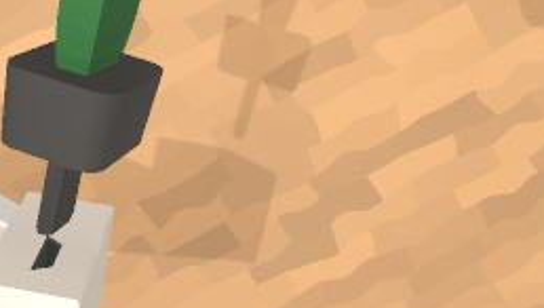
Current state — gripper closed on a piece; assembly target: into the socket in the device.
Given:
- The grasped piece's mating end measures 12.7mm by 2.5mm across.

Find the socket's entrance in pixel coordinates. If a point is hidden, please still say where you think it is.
(48,253)
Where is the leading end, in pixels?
(55,226)
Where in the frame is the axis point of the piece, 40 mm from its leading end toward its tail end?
(98,16)
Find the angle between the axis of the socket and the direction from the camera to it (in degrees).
62°
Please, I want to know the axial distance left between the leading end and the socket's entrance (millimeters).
6.6 mm
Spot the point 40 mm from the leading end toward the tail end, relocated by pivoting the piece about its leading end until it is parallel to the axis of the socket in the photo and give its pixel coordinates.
(82,13)
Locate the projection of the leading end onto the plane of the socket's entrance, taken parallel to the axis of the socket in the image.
(52,257)
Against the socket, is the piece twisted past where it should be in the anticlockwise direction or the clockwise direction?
clockwise
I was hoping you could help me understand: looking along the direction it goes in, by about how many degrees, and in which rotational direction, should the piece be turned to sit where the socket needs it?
15° counterclockwise
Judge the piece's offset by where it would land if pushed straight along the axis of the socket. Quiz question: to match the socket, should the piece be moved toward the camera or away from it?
Away from it
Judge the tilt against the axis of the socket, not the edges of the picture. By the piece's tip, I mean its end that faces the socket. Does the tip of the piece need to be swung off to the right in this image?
Yes.
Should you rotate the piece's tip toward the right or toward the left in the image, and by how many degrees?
Toward the right, 4°
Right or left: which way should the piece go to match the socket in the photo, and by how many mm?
Left, 0.8 mm
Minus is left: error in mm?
0.8 mm
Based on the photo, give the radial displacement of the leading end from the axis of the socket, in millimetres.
1.6 mm
